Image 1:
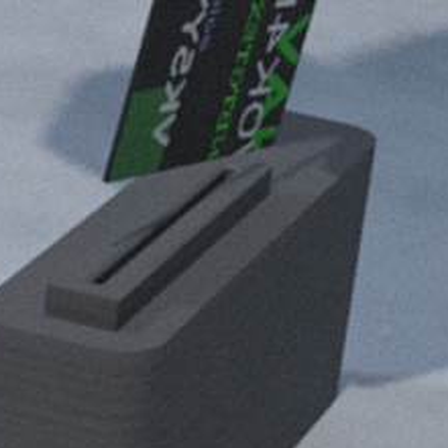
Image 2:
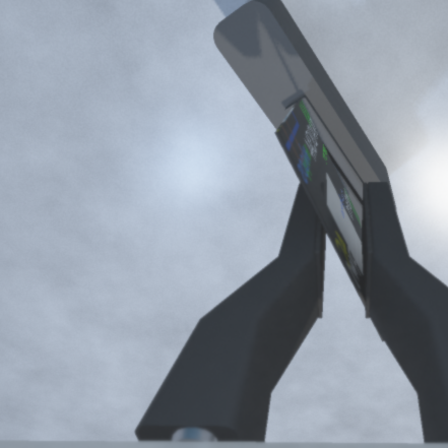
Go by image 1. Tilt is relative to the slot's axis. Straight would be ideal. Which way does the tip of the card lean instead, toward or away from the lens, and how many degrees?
Toward the lens, 6°
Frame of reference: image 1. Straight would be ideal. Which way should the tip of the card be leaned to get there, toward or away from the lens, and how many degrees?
Away from the lens, 6°
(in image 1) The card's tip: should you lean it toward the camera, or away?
away
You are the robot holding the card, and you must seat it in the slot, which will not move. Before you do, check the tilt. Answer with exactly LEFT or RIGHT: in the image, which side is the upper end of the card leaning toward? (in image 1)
RIGHT
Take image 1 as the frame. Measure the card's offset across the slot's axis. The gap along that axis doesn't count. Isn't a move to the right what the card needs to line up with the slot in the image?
No
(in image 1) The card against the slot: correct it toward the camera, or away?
toward the camera
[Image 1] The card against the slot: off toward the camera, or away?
away
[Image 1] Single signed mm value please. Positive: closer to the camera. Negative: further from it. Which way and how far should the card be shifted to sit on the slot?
6
